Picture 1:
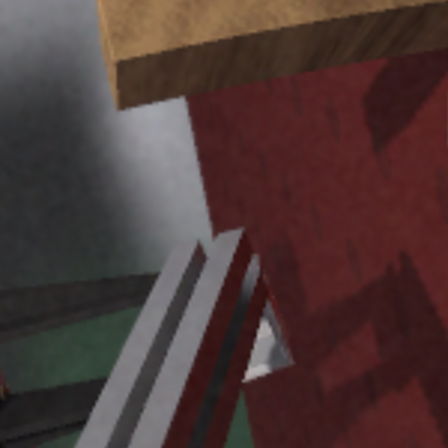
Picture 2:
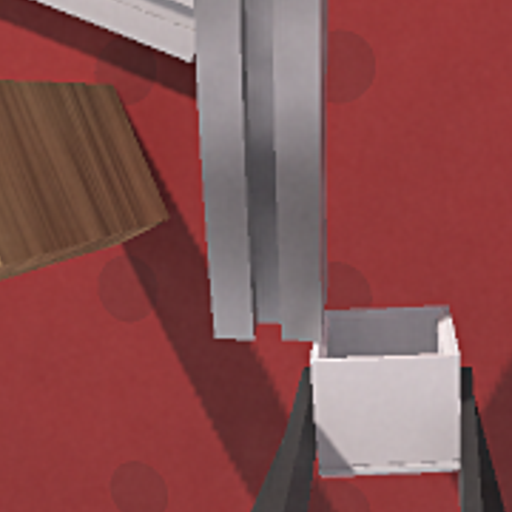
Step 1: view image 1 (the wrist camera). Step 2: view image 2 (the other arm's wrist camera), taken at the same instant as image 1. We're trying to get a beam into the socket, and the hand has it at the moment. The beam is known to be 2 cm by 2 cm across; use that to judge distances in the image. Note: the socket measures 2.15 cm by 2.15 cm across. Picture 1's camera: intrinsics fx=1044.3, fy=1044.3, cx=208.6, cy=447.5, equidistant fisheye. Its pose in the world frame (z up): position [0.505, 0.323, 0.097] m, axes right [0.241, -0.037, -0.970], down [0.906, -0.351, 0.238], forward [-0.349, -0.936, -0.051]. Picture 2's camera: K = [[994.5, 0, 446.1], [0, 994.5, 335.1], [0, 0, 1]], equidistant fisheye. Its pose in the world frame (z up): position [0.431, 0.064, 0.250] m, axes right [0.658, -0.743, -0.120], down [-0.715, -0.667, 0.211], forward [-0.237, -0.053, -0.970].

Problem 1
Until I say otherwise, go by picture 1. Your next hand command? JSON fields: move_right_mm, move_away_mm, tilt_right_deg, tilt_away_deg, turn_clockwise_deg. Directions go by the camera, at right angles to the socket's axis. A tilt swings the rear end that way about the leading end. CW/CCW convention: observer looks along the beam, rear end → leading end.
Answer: {"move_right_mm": 2.3, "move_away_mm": 21.7, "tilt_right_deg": 11, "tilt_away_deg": -7, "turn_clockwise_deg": -2}
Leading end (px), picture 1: x=221, y=269
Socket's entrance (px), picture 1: x=233, y=339
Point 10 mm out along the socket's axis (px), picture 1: x=233, y=353
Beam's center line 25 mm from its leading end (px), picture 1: x=204, y=314
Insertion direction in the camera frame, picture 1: [0.00, -0.48, 0.88]
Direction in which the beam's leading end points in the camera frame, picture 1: [0.18, -0.58, 0.79]
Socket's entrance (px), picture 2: x=384, y=331
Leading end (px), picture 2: x=273, y=310
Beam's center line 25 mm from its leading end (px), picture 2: x=268, y=194
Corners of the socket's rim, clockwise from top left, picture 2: x=329, y=314, x=436, y=310, x=444, y=351, x=325, y=355
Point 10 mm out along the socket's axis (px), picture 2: x=382, y=281
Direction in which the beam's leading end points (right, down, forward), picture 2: [-0.05, 0.83, 0.55]
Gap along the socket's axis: 3.3 mm
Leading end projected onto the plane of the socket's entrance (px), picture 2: x=274, y=326
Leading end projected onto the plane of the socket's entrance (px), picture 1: x=221, y=265
